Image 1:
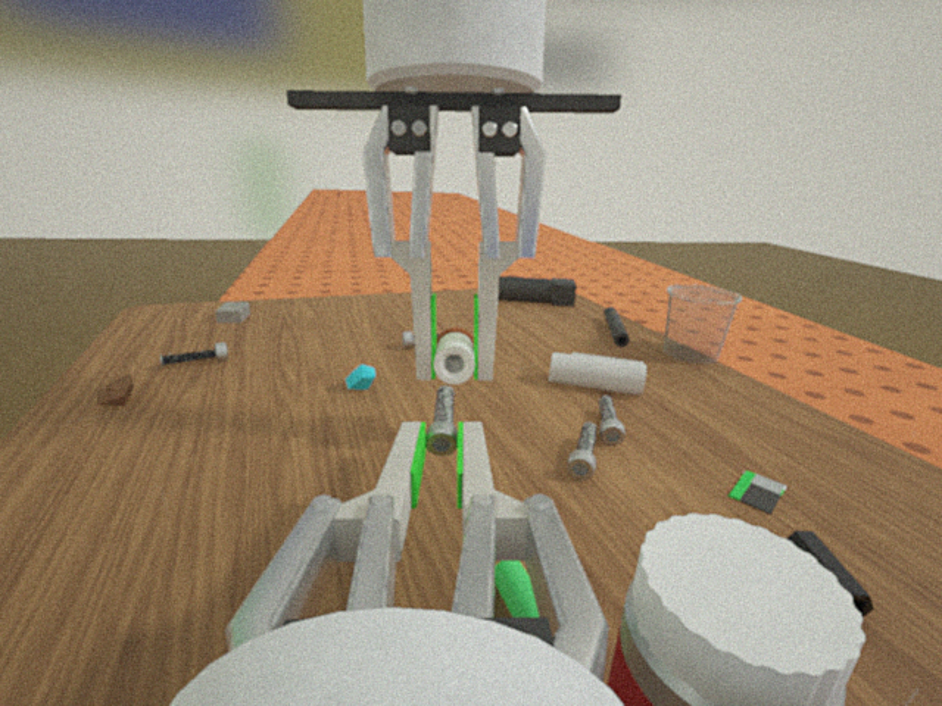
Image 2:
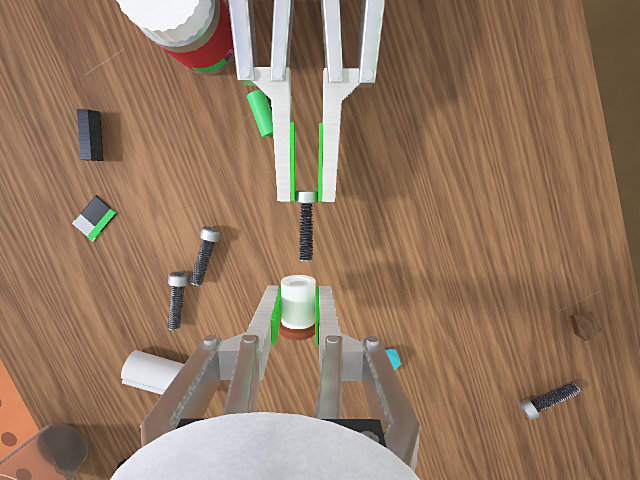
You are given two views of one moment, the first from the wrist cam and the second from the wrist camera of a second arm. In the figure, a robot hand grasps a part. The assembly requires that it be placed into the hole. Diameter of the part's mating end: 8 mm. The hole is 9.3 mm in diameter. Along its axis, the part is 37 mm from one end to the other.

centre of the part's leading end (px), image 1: [445, 393]
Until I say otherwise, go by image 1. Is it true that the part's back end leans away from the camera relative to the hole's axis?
yes
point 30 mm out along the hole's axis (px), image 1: [452, 389]
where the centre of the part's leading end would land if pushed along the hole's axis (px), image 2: [306, 274]
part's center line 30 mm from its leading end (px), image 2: [306, 204]
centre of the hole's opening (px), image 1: [454, 365]
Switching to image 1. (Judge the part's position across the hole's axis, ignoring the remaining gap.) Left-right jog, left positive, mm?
-2.8 mm
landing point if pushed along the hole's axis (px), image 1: [446, 386]
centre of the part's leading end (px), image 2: [306, 260]
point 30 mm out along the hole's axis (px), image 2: [298, 224]
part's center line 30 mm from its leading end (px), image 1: [442, 433]
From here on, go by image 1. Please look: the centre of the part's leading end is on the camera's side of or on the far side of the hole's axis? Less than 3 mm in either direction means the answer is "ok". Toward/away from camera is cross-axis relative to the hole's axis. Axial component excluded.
far side
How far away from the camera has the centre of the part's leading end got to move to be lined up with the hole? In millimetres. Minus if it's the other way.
-10.4
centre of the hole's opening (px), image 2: [298, 280]
